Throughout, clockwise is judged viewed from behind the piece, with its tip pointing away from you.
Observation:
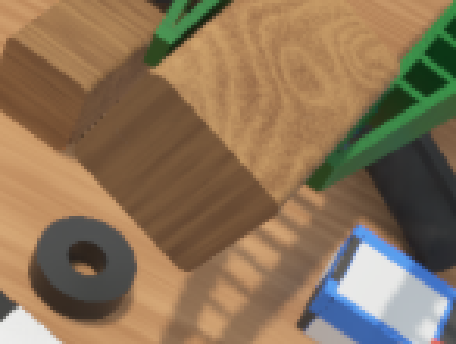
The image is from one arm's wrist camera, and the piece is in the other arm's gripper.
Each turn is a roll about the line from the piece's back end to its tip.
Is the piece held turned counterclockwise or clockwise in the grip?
Counterclockwise
